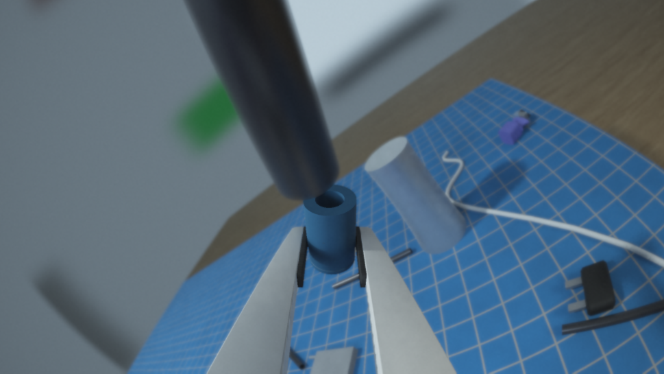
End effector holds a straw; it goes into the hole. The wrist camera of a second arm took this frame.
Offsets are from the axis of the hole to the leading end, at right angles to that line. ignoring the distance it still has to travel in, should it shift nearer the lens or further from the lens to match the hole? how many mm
further from the lens, 58.4 mm

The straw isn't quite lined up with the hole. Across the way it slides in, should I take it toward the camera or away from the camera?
away

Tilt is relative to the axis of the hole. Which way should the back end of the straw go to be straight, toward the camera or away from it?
Away from the camera, by 14°.

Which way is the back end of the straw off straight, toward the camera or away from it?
Toward the camera, by 14°.

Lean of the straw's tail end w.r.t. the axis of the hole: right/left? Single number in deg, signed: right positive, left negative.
-12

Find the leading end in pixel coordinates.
(307, 174)

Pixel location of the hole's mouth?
(329, 198)

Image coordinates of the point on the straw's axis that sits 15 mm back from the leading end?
(265, 73)

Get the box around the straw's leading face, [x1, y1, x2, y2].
[276, 151, 339, 199]

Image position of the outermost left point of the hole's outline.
(315, 199)

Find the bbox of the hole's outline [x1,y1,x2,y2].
[315, 190, 344, 207]

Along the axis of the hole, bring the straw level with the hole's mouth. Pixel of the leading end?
(324, 337)

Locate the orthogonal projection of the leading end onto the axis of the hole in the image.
(324, 80)

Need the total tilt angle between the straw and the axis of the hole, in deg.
19°
